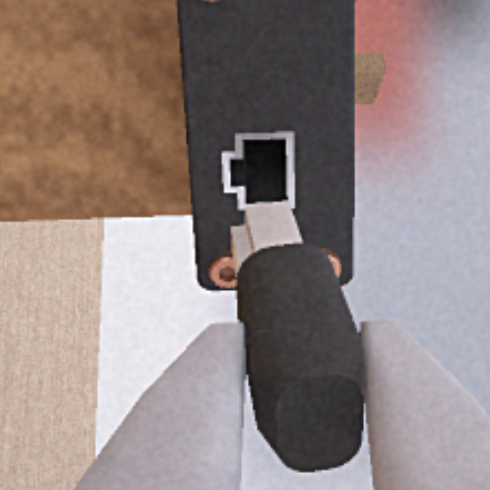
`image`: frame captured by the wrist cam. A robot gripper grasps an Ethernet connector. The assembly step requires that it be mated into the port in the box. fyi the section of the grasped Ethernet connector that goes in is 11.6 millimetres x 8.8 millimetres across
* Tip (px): [267, 236]
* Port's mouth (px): [265, 171]
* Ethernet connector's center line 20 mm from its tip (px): [291, 322]
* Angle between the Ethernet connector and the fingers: 11°
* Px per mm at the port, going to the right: 6.2
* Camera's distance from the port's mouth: 14.6 cm
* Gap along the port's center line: 11.4 mm
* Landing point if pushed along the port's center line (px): [266, 192]

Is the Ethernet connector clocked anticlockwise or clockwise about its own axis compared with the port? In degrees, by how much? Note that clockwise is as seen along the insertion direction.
0°

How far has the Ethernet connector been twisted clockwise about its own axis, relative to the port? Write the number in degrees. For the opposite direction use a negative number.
0

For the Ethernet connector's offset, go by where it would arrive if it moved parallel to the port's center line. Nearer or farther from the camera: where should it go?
nearer

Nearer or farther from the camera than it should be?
farther

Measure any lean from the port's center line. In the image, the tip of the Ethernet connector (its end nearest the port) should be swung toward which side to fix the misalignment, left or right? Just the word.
right

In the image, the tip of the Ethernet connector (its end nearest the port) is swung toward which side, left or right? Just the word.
left

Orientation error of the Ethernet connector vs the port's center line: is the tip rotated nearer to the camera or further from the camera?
Further

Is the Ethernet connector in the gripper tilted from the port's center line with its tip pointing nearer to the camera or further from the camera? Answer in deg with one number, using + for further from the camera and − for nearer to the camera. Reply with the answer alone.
4
